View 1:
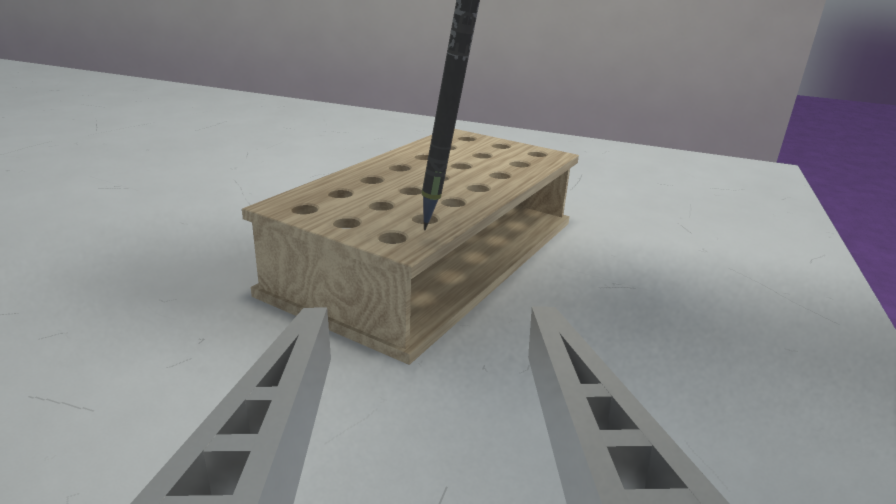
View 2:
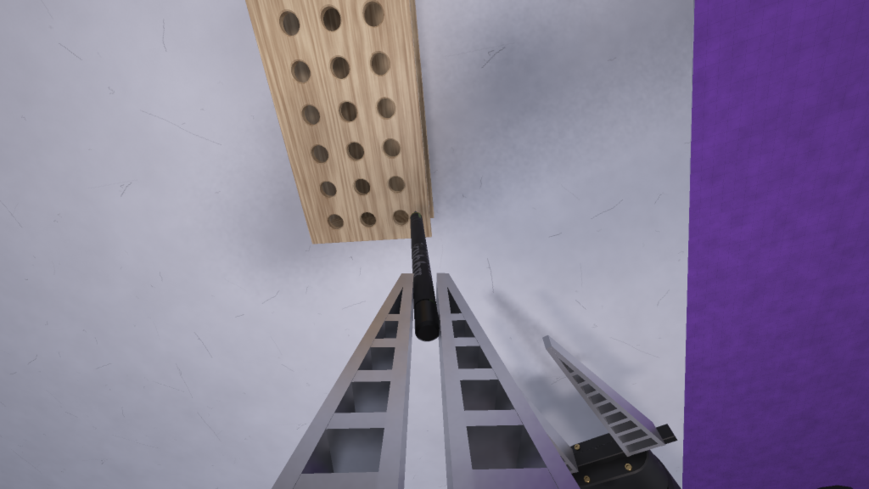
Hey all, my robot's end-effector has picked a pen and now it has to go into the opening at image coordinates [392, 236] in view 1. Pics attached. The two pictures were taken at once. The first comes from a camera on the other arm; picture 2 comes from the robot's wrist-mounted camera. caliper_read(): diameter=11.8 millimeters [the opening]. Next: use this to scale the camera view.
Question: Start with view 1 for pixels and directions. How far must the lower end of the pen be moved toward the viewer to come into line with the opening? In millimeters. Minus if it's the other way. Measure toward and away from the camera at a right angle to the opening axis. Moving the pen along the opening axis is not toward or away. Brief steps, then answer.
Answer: View 1: leading end at [424, 229], opening at [392, 236]
View 2: leading end at [415, 211], opening at [400, 218]
Let g be the gap along the axis, d the offset away from view 1's camera, and s the offset to the right in view 1
s ≈ 13.2 mm
In view 1 it looks 3.0 mm out along the axis: 0.9 g + 0.43 d - 0.01 s = 3.0
In view 2 it looks 8.0 mm across the axis (right is positive): -0.88 d + 0.47 s = 8.0
Solving: g = 4.5 mm, d = -2.0 mm
So: -2.0
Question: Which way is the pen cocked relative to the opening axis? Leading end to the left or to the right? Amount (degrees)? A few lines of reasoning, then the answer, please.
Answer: Leading end at [424, 229]
50 mm back along its center line: [447, 111]
If it were straight, that would be at [428, 108]
The difference has a component of 18.2 px to the right
At about 2.68 px/mm, that's 18.2 / 2.68 = 6.8 mm
Its tail end leans asin(6.8 / 50) = 8° that way, so its leading end points to the left
So: 8 degrees left
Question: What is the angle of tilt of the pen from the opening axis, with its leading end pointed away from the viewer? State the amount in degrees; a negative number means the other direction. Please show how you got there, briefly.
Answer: Leading end at [424, 229]
50 mm back along its center line: [447, 111]
If it were straight, that would be at [428, 108]
The difference has a component of 1.1 px toward the viewer
At about 0.66 px/mm, that's 1.1 / 0.66 = 1.7 mm
Its tail end leans asin(1.7 / 50) = 2° that way, so its leading end points away from the viewer
So: 2
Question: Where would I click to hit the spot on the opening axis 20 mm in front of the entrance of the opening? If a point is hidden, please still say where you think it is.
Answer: [392, 191]
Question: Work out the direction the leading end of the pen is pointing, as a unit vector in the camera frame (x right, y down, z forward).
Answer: [-0.18, 0.86, 0.47]
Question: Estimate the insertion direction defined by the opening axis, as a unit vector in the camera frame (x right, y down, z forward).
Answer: [-0.05, 0.89, 0.45]
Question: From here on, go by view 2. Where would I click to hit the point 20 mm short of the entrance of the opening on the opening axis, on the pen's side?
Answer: [396, 228]
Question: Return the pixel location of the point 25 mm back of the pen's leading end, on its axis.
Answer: [416, 222]
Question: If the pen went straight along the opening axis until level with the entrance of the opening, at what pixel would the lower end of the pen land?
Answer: [416, 209]
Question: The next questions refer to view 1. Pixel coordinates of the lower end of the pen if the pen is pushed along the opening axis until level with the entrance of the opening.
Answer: [424, 239]
